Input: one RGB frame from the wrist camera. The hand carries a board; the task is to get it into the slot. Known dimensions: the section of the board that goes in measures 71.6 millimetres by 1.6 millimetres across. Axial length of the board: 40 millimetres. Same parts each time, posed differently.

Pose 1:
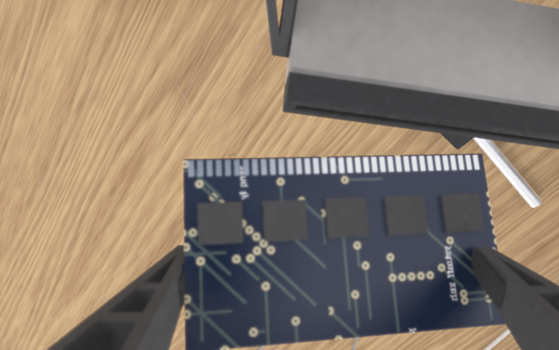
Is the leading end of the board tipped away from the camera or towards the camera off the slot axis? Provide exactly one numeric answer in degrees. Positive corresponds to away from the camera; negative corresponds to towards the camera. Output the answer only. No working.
-6
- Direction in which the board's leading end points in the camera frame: [-0.06, -0.98, 0.20]

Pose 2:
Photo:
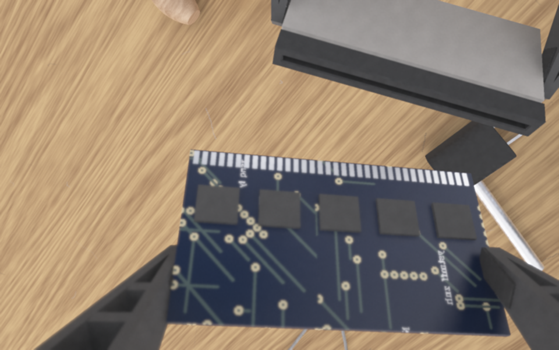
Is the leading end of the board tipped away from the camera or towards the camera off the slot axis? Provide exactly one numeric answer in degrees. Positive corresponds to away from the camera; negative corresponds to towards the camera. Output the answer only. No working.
0
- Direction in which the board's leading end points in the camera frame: [0.01, -0.87, 0.49]

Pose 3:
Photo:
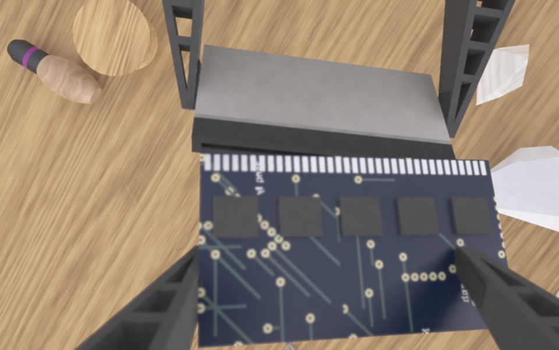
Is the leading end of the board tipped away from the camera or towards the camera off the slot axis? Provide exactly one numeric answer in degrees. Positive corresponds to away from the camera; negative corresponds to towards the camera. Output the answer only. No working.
-18
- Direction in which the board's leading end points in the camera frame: [-0.04, -0.96, 0.27]

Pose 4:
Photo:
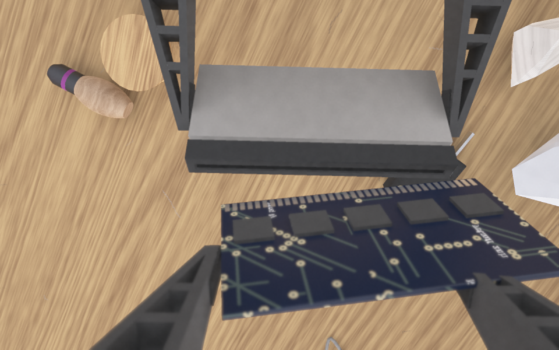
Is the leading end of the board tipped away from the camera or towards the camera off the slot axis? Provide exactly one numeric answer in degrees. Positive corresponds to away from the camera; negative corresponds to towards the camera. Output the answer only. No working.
30
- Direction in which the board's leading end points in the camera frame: [-0.13, -0.45, 0.89]

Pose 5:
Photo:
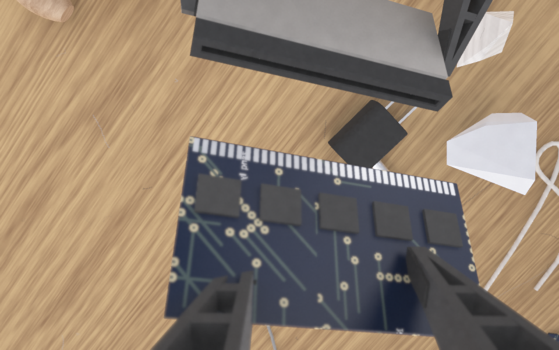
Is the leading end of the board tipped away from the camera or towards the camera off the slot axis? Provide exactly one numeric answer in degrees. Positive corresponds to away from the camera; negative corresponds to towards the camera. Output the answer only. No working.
0
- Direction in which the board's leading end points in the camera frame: [0.01, -0.87, 0.49]

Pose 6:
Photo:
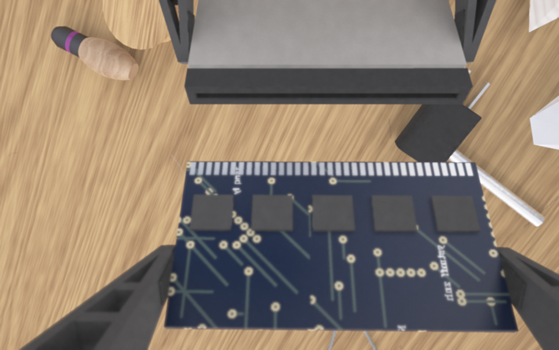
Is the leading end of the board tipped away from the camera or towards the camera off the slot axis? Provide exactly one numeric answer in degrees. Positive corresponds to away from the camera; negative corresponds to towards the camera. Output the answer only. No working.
0
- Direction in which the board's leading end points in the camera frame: [0.01, -0.87, 0.49]

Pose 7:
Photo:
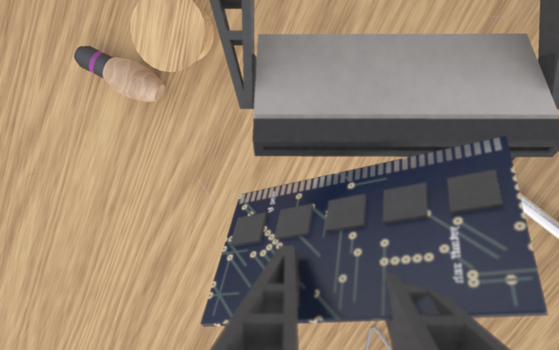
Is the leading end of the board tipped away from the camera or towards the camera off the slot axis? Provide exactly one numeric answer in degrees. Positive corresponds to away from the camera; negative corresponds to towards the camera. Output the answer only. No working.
12
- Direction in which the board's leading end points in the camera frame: [0.18, -0.76, 0.63]

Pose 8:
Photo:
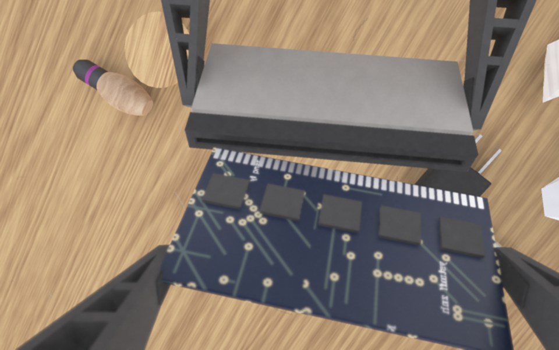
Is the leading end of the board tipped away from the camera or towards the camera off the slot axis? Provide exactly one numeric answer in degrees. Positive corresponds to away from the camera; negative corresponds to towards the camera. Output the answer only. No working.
7
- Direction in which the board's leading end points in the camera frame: [0.20, -0.72, 0.66]
